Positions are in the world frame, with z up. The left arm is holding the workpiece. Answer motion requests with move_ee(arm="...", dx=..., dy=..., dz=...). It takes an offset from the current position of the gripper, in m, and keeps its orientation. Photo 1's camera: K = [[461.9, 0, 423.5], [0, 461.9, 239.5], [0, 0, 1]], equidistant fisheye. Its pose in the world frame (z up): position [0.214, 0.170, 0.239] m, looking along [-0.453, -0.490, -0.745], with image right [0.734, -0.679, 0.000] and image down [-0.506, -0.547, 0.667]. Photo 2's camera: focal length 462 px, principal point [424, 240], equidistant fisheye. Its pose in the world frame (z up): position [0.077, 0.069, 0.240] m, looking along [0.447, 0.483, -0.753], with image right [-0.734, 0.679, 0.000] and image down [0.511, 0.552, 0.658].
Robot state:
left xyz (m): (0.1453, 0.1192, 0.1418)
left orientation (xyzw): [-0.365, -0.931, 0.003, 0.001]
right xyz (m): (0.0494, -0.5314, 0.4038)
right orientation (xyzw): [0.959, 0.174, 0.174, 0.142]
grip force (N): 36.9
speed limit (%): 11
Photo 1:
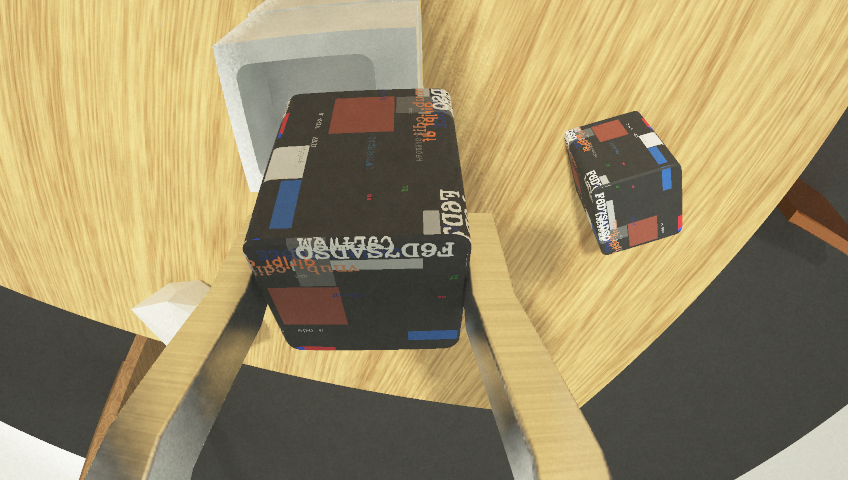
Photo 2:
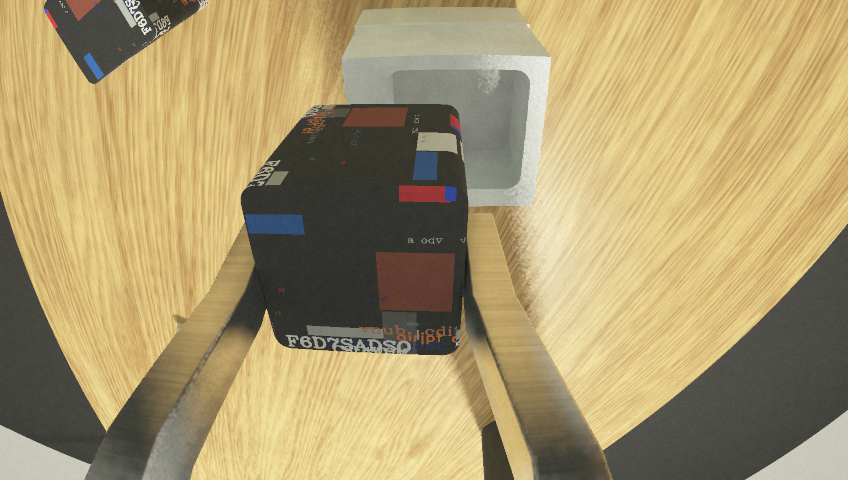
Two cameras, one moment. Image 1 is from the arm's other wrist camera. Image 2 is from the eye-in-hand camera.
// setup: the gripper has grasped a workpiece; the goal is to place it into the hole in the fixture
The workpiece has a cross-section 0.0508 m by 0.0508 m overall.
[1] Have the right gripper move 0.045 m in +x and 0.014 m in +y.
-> move_ee(arm="right", dx=0.0450, dy=0.0140, dz=0.0000)
